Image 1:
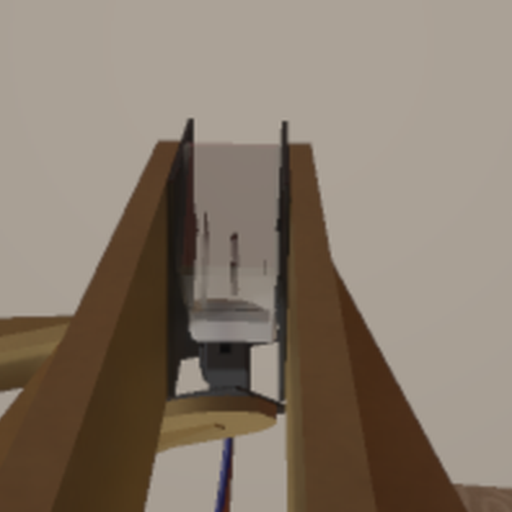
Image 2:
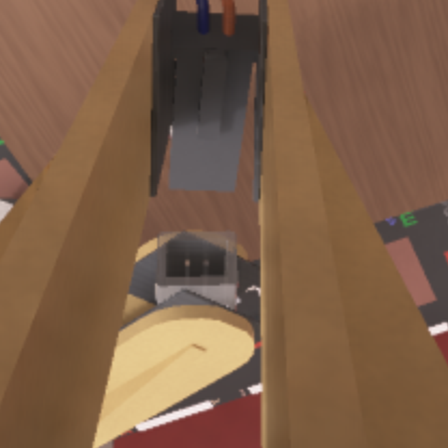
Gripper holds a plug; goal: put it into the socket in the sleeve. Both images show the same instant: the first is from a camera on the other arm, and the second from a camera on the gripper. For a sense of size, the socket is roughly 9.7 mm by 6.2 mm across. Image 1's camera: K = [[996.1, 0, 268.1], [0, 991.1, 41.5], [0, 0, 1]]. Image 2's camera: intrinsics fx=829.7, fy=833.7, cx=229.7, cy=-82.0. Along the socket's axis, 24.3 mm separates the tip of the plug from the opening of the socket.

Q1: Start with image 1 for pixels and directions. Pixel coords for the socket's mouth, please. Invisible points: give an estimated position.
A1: (236, 283)
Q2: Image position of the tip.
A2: (225, 335)
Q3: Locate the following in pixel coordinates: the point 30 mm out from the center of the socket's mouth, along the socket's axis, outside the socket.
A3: (240, 347)
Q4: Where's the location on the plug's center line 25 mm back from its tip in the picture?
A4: (230, 369)
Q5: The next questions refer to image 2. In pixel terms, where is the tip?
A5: (201, 174)
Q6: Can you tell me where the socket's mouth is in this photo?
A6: (197, 257)
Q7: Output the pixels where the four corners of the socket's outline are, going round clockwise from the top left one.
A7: (166, 240), (226, 239), (228, 275), (165, 277)
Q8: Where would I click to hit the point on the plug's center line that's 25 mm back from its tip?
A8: (214, 48)
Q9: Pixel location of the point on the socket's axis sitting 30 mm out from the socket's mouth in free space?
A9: (201, 137)
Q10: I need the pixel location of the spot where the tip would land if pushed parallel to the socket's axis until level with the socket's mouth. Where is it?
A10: (198, 269)
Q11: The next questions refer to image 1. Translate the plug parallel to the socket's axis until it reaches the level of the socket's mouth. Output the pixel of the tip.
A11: (219, 281)
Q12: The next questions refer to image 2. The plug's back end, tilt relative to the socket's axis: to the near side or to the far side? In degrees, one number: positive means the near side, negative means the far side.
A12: 0
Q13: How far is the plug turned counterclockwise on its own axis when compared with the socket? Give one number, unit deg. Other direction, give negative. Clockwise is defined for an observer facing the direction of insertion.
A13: -2
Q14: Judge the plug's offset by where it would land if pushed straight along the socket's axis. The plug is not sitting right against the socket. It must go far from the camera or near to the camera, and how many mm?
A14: Far from the camera, by 1.9 mm.
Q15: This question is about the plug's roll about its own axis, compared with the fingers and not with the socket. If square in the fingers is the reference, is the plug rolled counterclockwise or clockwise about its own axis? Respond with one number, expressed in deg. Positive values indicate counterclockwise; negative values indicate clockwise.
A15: 3
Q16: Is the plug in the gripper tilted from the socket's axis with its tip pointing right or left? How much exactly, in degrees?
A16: Left, 2°
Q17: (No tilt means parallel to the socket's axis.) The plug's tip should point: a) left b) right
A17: b
